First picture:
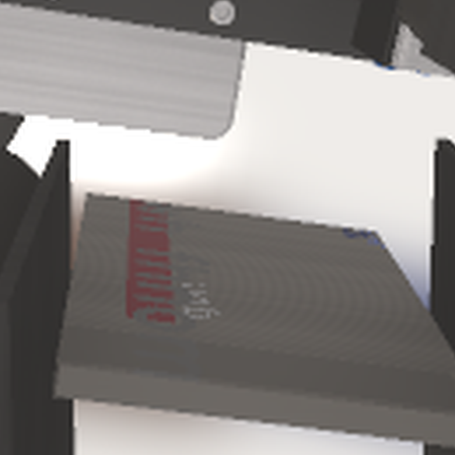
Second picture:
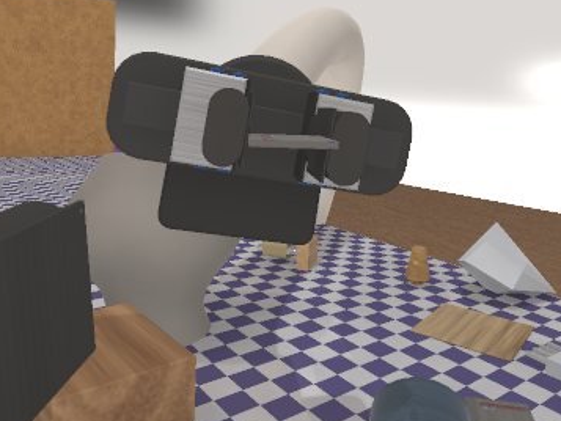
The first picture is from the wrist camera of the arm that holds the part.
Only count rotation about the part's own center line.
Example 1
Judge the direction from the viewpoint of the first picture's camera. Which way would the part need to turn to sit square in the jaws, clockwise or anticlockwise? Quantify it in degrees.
Anticlockwise, 8°
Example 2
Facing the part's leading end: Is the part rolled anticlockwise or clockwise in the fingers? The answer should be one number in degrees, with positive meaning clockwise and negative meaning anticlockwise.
-8
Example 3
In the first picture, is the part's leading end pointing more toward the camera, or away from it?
Away
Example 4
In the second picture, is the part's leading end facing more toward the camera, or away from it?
Toward
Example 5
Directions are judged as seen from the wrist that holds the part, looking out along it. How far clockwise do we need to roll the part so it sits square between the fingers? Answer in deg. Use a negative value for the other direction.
-8
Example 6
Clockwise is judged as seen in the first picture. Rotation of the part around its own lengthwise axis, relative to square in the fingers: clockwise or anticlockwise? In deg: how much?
Clockwise, 8°
